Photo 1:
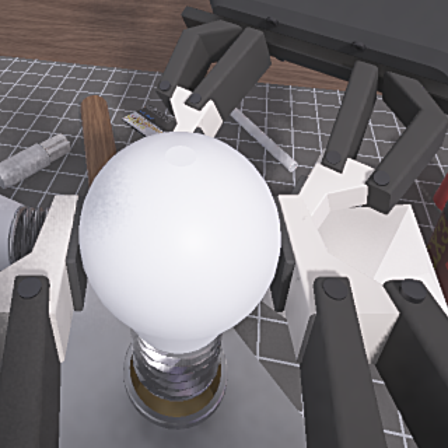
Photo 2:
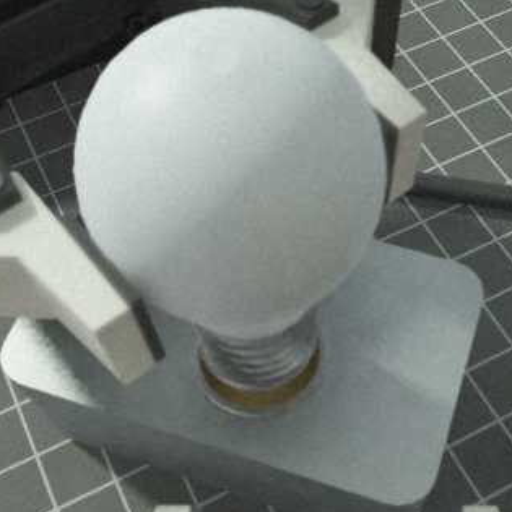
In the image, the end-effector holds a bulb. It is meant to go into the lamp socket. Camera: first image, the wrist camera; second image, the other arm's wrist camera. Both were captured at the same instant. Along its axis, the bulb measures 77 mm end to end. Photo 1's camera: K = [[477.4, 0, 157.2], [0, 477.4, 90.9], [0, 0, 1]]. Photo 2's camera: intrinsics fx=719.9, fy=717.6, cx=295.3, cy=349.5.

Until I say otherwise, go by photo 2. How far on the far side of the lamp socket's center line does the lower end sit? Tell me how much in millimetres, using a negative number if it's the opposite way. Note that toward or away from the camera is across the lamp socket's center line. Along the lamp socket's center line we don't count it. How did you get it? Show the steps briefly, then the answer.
Photo 2: lower end at (257,339), lamp socket at (259,351)
Photo 1: lower end at (175,356), lamp socket at (175,366)
Let g be the gap along the axis, d the offset away from photo 2's camera, and s the offset to the right in photo 2
s ≈ 0.0 mm
In photo 2 it looks 2.5 mm out along the axis: 0.44 g + 0.9 d = 2.5
In photo 1 it looks 2.5 mm out along the axis: 0.45 g - 0.79 d + 0.41 s = 2.5
Solving: g = 5.6 mm, d = 0.0 mm
Answer: 0.0
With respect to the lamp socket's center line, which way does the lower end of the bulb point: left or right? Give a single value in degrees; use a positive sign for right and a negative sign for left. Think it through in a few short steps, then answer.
Lower end at (257,339)
50 mm back along its center line: (236,195)
If it were straight, that would be at (236,196)
The difference has a component of 0.4 px left
At about 6.43 px/mm, that's 0.4 / 6.43 = 0.1 mm
Its back end leans asin(0.1 / 50) = 0° that way
Answer: 0
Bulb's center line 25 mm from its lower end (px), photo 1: (176,306)
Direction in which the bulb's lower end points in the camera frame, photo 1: [0.01, 0.84, 0.55]
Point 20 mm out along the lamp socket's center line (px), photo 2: (252,308)
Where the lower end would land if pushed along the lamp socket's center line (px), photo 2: (259,351)
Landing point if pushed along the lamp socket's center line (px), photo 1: (175,366)
